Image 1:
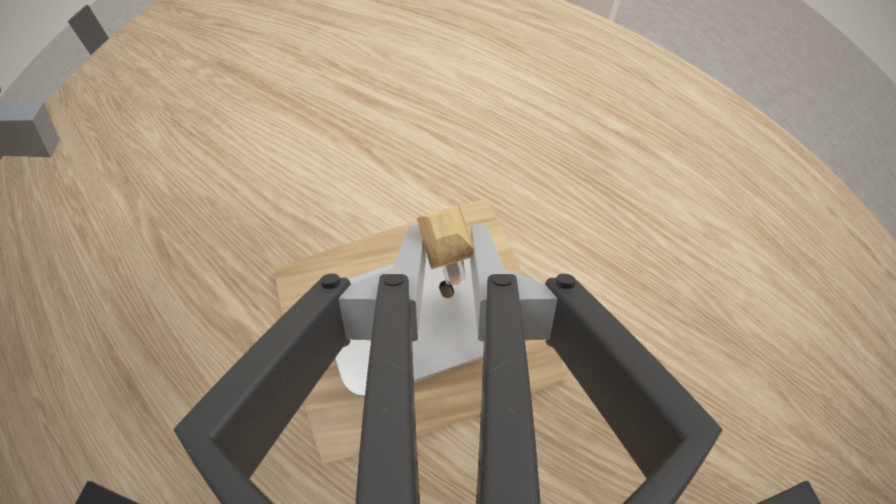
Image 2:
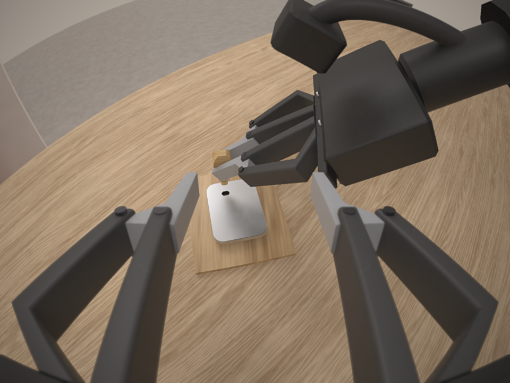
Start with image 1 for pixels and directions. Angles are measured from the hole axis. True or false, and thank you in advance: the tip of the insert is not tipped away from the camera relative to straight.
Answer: False
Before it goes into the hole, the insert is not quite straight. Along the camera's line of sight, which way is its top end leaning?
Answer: Toward the camera
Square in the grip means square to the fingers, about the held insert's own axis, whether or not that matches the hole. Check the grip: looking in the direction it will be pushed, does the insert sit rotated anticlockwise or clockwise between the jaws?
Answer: It sits rotated anticlockwise between the jaws.
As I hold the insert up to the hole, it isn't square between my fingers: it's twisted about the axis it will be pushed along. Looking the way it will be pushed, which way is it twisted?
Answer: Counterclockwise
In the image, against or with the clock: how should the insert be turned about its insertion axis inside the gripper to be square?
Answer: with the clock
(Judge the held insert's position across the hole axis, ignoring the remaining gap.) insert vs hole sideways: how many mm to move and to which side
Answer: 3 mm, left
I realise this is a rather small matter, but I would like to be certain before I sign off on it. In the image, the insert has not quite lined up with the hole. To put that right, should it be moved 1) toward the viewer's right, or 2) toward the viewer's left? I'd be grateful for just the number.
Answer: 2
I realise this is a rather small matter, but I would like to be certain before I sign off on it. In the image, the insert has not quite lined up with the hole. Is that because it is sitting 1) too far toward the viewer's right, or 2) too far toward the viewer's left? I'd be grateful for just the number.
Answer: 1
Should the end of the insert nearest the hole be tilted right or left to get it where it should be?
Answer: left
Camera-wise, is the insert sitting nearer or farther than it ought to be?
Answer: farther
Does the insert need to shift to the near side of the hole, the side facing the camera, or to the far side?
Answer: near
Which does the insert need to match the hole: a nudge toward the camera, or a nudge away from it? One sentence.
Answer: It needs a nudge toward the camera.
